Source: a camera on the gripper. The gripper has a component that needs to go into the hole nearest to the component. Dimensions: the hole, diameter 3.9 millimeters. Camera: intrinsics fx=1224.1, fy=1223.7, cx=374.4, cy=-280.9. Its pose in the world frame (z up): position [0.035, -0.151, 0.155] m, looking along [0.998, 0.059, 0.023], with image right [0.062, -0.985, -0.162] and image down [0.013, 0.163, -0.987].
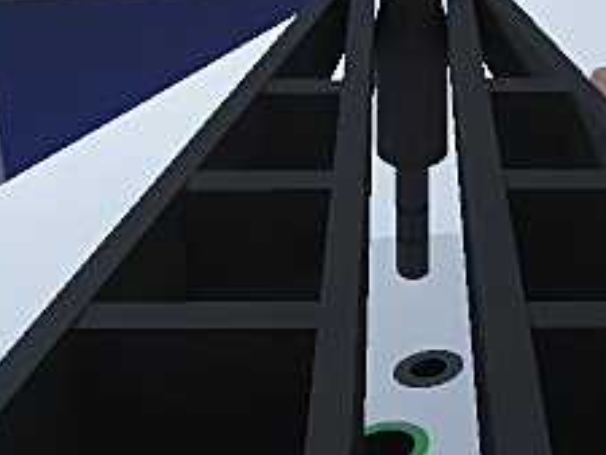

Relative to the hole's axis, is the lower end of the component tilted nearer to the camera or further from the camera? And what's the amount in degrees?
further, 14°

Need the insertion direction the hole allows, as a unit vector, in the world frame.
[0.00, 0.00, -1.00]

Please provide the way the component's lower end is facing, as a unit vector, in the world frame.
[0.22, 0.16, -0.96]

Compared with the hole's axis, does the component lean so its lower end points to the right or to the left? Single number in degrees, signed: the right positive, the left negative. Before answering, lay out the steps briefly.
Lower end at (413, 272)
20 mm back along its center line: (411, 94)
If it were straight, that would be at (381, 79)
The difference has a component of 26.7 px to the right
At about 9.88 px/mm, that's 26.7 / 9.88 = 2.7 mm
Its back end leans asin(2.7 / 20) = 8° that way, so its lower end points to the left
Final answer: -8

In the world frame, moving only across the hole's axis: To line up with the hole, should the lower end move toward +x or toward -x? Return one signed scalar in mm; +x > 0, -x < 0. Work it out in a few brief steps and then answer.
Move to the right ≈ 0.0 mm, along [0.10, -0.99, 0.00]
Move further from the camera ≈ 0.7 mm, along [0.99, 0.10, 0.00]
x: 0.0 × 0.1 + 0.7 × 0.99 = 0.7 mm
Final answer: 0.7

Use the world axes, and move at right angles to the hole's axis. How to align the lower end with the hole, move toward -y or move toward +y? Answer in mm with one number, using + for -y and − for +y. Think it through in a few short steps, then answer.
Move to the right ≈ 0.0 mm, along [0.10, -0.99, 0.00]
Move further from the camera ≈ 0.7 mm, along [0.99, 0.10, 0.00]
y: 0.0 × -0.99 + 0.7 × 0.1 = 0.1 mm
Final answer: -0.1

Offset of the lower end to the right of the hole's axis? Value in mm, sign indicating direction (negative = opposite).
0.0

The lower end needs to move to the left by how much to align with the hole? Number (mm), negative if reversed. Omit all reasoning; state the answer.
0.0
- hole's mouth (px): (428, 368)
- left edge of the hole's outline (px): (409, 372)
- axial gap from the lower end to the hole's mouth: 10.2 mm
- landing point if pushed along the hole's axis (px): (429, 372)
